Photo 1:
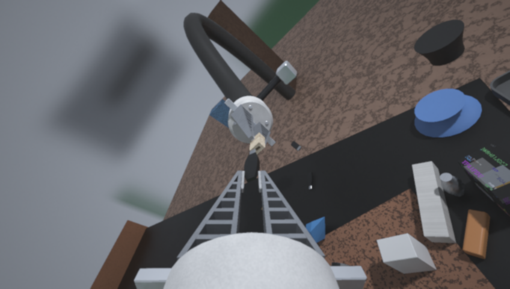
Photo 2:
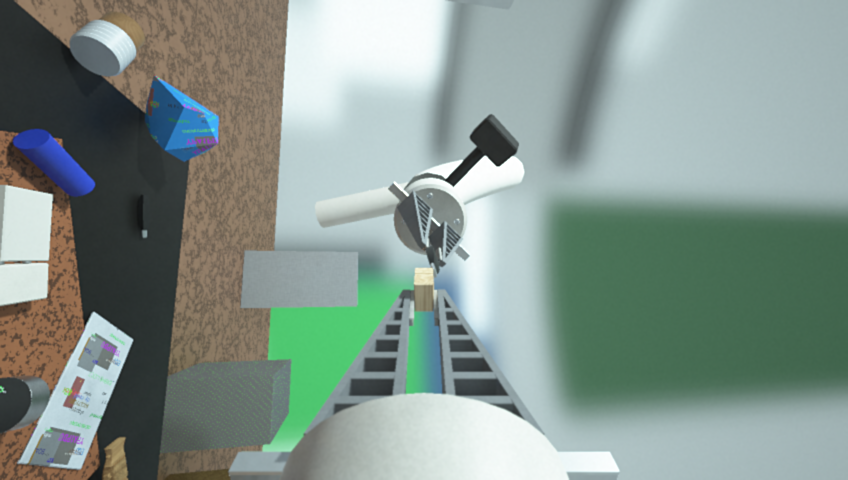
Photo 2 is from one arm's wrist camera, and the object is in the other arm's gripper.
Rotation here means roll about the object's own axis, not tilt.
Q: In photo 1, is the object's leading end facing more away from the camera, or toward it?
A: Away

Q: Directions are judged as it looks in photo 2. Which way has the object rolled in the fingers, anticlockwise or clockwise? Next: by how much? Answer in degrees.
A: Clockwise, 28°

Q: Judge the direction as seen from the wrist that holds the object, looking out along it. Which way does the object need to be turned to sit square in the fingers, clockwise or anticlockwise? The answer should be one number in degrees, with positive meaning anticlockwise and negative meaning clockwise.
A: -28

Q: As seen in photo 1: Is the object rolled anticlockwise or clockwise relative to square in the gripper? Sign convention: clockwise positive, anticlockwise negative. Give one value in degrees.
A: -28

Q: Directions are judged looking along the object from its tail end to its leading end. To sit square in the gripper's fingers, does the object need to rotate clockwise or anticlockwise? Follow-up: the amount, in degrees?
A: Clockwise, 28°
